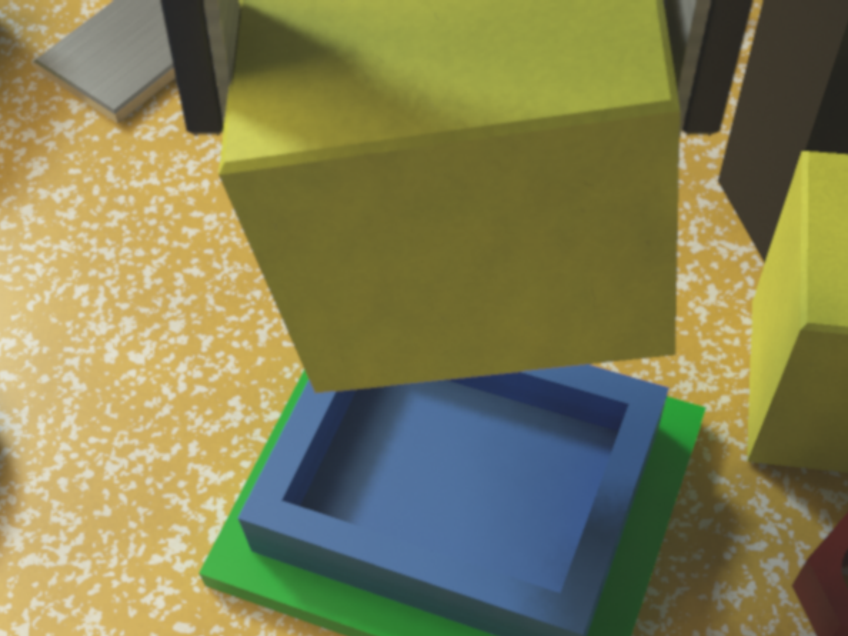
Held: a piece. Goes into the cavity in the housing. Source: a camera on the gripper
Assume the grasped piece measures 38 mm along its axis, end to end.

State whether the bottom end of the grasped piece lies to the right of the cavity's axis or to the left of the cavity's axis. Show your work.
Leading end at (487, 272), cavity at (457, 451)
Gap along the axis ≈ 36.1 mm
Pushed straight in, it lands at (486, 423)
Its miss has a component of 29.6 px right
Scale that way ≈ 6.53 px/mm
Offset = 29.6 / 6.53 = 4.5 mm
=> Right

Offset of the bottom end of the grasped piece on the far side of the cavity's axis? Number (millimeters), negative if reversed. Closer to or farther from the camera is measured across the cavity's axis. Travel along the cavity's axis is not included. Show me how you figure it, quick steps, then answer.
Leading end at (487, 272), cavity at (457, 451)
Gap along the axis ≈ 36.1 mm
Pushed straight in, it lands at (486, 423)
Its miss has a component of 27.2 px to the far side
Scale that way ≈ 5.59 px/mm
Offset = 27.2 / 5.59 = 4.9 mm
=> 4.9

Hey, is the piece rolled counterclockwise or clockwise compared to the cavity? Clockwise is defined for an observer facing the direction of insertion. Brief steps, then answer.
Across its leading end, its midline runs from (328, 291) to (654, 252)
Matched to the cavity, that would run from (341, 245) to (648, 301)
So it's rolled about 22° counterclockwise
=> Counterclockwise

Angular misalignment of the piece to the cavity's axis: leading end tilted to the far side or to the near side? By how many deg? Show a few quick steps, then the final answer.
If it were straight, the piece would be seen about 39° from end-on
It's seen about 42° from end-on
Its top leans 42 - 39 = 3° to the far side, so its leading end points to the near side
=> 3° to the near side

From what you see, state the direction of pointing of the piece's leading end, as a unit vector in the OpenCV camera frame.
[0.18, 0.48, 0.86]

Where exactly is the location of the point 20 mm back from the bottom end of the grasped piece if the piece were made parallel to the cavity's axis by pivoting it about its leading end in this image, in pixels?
(488, 155)

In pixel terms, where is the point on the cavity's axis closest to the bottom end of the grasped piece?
(452, 303)
